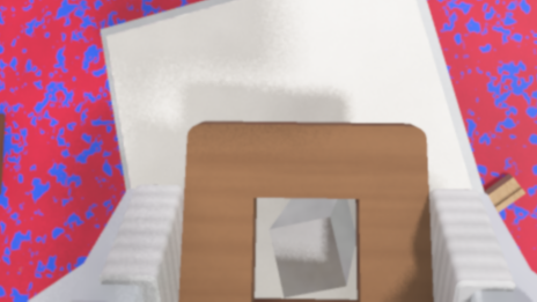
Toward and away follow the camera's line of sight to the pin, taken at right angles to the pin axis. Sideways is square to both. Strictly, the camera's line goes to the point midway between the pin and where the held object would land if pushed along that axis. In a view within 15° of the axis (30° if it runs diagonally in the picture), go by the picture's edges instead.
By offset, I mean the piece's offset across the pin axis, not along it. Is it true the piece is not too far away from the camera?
Yes

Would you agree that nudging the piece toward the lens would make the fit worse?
Yes

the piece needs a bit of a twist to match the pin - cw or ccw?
ccw

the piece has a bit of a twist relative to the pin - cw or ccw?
cw

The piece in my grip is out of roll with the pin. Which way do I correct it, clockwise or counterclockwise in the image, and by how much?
Counterclockwise, by 14.3°.

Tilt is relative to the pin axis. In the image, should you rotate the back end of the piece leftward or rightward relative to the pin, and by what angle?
Leftward, 7.9°

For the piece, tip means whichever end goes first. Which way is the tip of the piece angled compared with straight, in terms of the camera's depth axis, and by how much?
Away from the camera, 6.4°

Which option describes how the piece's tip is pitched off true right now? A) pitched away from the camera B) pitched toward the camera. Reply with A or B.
A

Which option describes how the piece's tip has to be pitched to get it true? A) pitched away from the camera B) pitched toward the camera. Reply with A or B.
B
